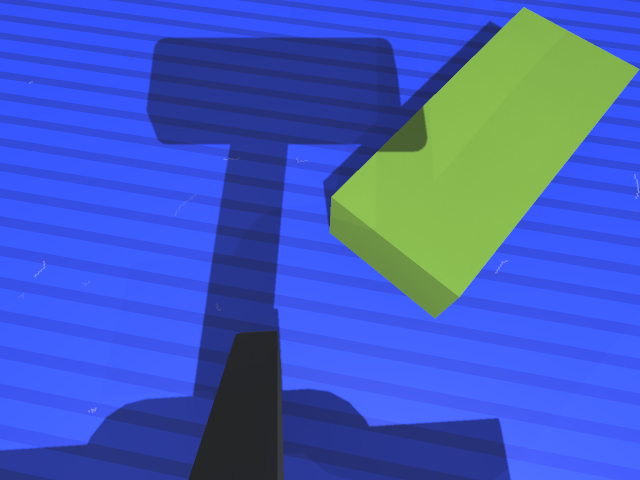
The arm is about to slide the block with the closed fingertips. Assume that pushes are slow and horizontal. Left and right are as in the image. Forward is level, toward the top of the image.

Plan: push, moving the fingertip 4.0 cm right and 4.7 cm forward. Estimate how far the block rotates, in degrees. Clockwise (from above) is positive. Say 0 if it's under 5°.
7

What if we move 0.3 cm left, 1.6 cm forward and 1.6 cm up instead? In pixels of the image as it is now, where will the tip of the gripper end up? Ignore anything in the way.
(242, 262)

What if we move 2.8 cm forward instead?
(264, 244)

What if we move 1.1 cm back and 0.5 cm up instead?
(253, 388)
